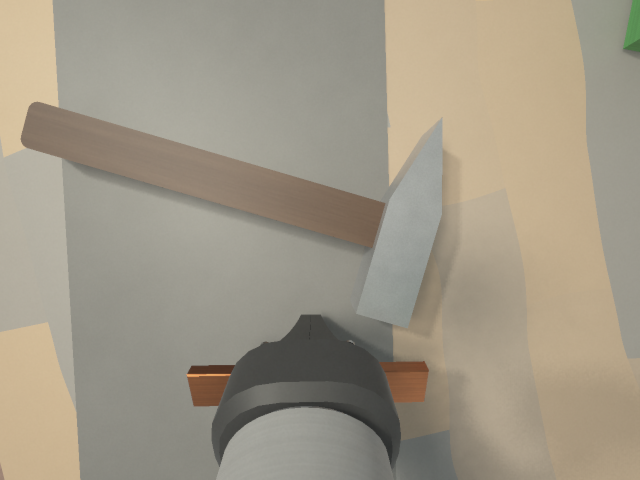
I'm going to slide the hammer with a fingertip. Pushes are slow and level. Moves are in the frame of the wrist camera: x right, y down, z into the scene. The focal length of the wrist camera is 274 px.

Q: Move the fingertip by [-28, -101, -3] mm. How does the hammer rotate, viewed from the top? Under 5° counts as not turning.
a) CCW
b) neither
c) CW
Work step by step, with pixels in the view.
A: The push goes from [310, 316] to [264, 150].
In the view, it goes mostly up.
The center of mass is at [378, 232].
The push's line passes left of the center of mass.
Pushing up, left of the center of mass, turns it clockwise.
Answer: c
